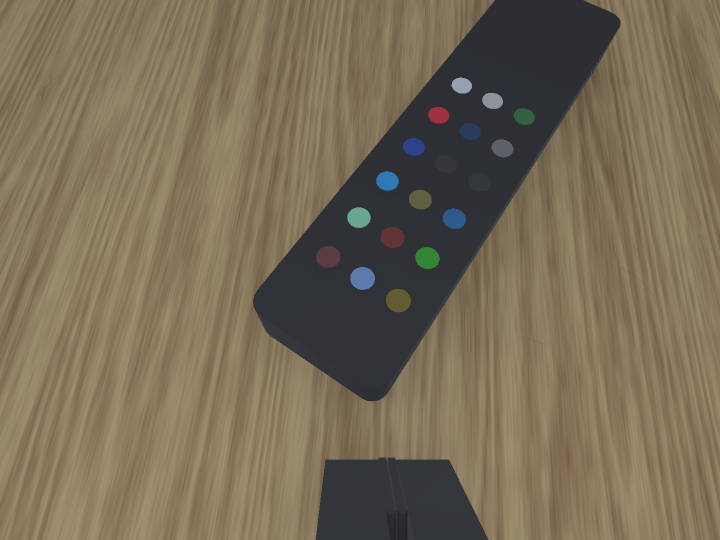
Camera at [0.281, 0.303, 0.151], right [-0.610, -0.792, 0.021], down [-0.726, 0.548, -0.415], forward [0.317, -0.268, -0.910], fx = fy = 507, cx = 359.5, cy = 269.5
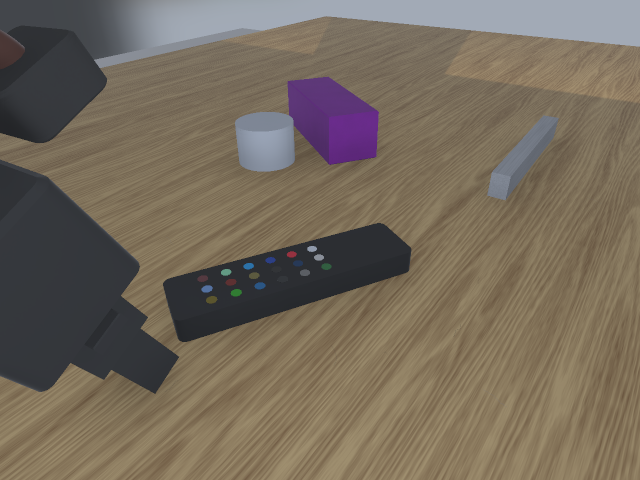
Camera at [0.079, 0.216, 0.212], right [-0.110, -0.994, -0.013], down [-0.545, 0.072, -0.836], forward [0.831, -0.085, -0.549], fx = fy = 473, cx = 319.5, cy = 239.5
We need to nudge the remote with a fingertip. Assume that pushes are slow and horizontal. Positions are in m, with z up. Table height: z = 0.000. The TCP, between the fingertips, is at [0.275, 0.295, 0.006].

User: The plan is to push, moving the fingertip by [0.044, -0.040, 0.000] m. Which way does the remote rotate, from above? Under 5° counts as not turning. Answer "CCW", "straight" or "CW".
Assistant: CW

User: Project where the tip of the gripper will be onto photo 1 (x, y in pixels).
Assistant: [397, 289]

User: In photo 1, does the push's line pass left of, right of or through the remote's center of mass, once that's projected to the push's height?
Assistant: Left of it
